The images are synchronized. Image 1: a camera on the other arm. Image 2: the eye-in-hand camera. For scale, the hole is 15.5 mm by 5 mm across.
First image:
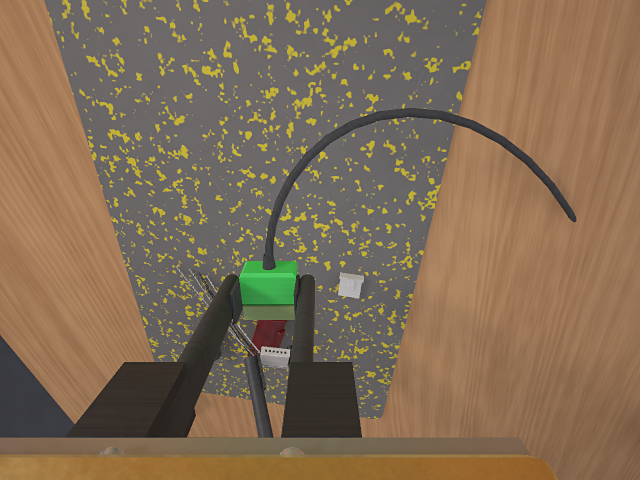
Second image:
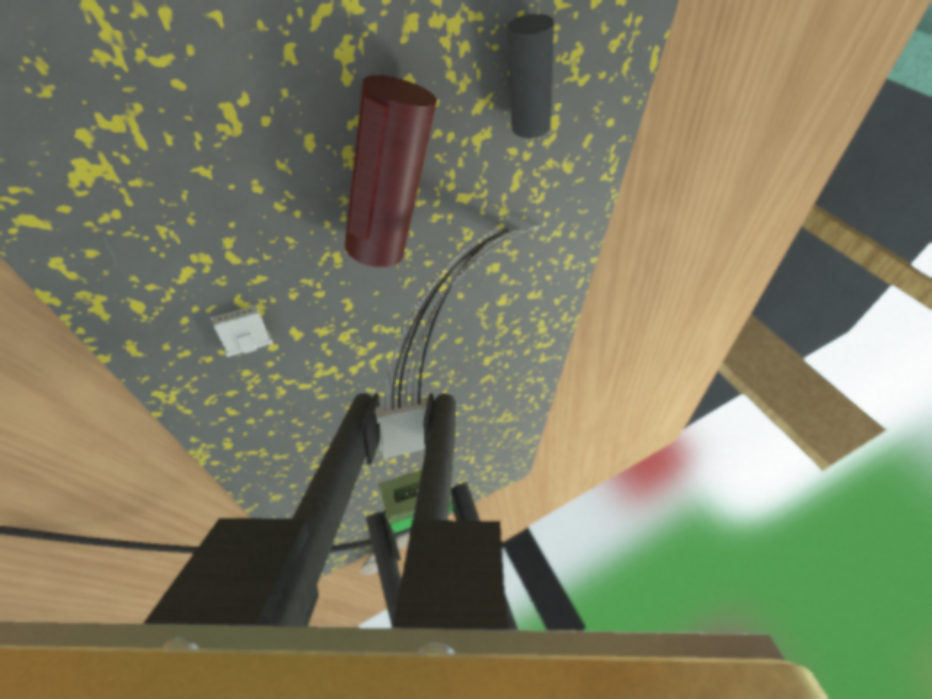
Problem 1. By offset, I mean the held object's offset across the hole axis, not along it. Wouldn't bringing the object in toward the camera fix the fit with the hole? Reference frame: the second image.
Yes
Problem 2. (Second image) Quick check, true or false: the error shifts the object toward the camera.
False
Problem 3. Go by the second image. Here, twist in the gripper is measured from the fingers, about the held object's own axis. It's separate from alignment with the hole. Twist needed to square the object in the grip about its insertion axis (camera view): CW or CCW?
CW
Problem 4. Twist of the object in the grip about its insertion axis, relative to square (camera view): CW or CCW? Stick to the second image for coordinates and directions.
CCW
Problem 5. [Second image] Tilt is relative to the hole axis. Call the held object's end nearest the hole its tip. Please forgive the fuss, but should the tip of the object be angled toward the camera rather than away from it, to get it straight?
No
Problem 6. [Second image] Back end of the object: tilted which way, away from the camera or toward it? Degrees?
Away from the camera, 25.1°
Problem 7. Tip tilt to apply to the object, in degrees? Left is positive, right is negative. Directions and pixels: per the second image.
-9.2°
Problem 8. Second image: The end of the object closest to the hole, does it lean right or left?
It leans left.
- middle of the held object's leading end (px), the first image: (275, 351)
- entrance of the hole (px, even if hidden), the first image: (272, 311)
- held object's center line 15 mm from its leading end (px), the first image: (274, 361)
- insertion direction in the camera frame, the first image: [0.00, -0.91, -0.42]
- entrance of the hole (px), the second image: (414, 489)
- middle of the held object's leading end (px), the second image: (405, 449)
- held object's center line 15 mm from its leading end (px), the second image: (403, 411)
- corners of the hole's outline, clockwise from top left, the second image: (391, 490), (433, 476), (437, 489), (395, 503)
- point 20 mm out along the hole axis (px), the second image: (409, 472)
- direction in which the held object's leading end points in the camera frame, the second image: [-0.02, 0.86, 0.51]
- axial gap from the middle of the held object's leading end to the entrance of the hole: 29.0 mm
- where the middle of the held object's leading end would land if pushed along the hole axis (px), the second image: (413, 477)
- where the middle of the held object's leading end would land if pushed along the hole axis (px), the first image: (272, 305)
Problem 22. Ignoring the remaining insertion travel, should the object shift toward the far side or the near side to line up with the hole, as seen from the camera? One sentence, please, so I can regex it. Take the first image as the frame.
It should shift toward the near side.
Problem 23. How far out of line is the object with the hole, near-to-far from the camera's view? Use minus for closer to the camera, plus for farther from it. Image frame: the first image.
+4.4 mm
